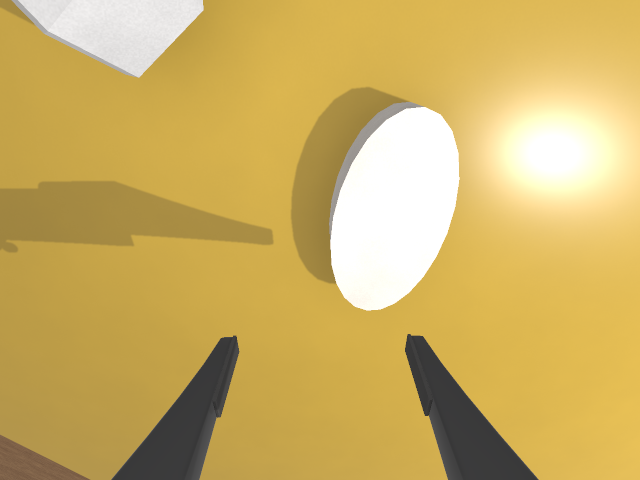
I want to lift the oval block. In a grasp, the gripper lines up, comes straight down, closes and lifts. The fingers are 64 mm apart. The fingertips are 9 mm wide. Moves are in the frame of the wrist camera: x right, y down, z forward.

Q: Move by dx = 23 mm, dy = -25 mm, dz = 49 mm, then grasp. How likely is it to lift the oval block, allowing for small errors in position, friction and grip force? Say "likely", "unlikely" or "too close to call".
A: likely

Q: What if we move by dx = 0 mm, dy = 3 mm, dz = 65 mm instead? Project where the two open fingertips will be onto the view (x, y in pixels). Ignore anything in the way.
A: (266, 312) and (375, 311)

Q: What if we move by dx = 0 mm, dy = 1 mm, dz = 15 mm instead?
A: (246, 334) and (396, 333)

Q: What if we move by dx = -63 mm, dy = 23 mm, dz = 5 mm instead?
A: (82, 396) and (243, 395)

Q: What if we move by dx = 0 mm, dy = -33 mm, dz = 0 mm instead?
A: (238, 257) and (405, 256)

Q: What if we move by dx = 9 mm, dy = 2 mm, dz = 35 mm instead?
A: (274, 323) and (404, 322)

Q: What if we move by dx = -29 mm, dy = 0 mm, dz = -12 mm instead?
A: (145, 354) and (331, 353)

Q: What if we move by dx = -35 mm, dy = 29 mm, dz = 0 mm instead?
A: (145, 418) and (313, 417)
